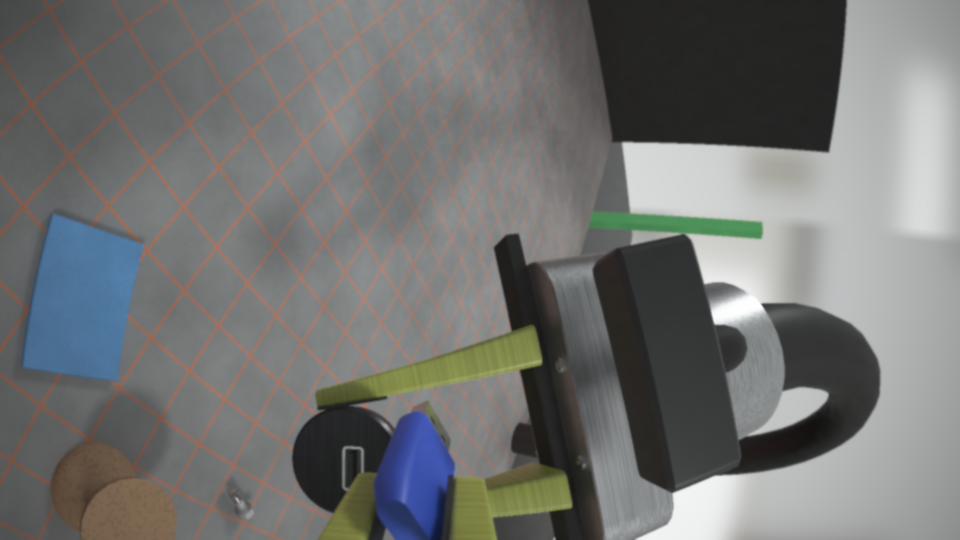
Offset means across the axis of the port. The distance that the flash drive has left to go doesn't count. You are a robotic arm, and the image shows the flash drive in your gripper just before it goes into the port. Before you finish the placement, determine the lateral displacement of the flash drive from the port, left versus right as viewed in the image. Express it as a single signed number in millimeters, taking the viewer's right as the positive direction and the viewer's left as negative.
+23 mm

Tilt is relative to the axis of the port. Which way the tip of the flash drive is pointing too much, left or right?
It points too much to the right.

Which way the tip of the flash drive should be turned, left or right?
It should be turned to the left.

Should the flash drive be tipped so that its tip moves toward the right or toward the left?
Its tip should move toward the left.

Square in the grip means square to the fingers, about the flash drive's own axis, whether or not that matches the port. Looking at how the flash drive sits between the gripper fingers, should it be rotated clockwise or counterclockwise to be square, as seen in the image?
Clockwise

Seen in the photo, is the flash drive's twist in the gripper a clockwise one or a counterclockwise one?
It's a counterclockwise twist.

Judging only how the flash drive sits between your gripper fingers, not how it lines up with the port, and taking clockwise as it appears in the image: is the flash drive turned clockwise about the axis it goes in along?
No

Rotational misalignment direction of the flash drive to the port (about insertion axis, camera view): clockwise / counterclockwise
counterclockwise

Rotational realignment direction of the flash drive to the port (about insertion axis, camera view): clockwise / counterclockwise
clockwise

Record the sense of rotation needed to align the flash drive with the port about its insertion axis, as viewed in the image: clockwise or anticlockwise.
clockwise

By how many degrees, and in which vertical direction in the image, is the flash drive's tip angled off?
21° up

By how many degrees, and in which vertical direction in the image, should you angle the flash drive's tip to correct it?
21° down

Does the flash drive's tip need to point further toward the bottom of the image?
Yes

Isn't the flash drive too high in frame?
Yes
